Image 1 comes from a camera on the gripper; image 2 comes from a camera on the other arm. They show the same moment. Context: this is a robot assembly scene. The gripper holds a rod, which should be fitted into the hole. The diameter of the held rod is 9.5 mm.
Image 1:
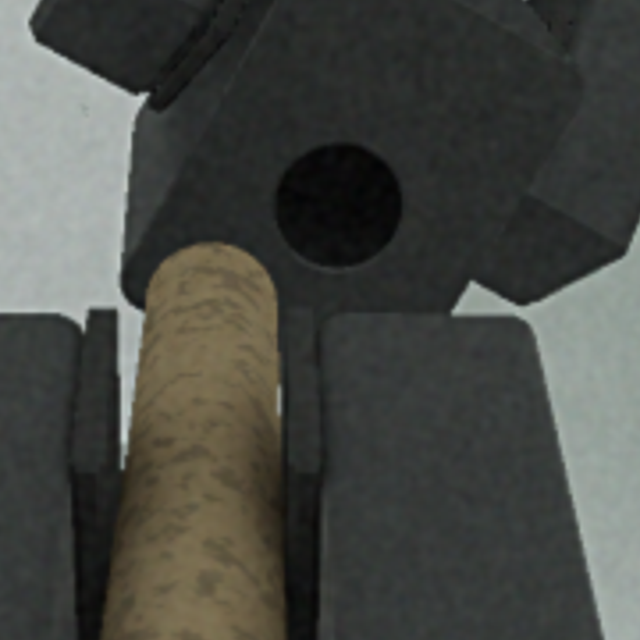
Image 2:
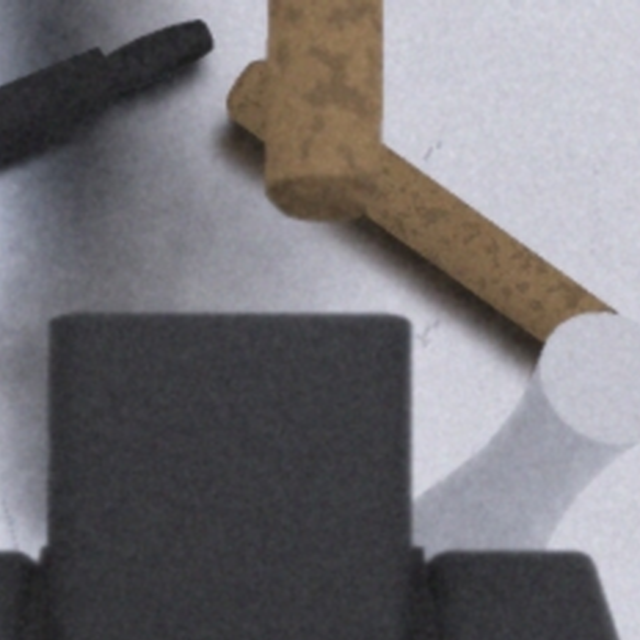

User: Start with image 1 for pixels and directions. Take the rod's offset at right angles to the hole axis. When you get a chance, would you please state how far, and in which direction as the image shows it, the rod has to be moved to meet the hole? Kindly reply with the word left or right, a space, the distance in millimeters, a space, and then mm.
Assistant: right 10.5 mm
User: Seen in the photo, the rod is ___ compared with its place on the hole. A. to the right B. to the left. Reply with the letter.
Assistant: B
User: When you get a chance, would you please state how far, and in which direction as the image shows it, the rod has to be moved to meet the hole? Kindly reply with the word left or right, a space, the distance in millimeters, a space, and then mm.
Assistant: right 10.5 mm
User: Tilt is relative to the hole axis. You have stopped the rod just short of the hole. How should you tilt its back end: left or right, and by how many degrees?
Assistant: Right, 1.8°
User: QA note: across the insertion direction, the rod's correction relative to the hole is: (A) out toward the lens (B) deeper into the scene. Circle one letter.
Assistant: A
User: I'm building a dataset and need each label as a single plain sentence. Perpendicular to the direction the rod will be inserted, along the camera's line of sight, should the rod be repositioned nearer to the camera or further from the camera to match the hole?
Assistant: It should be repositioned nearer to the camera.
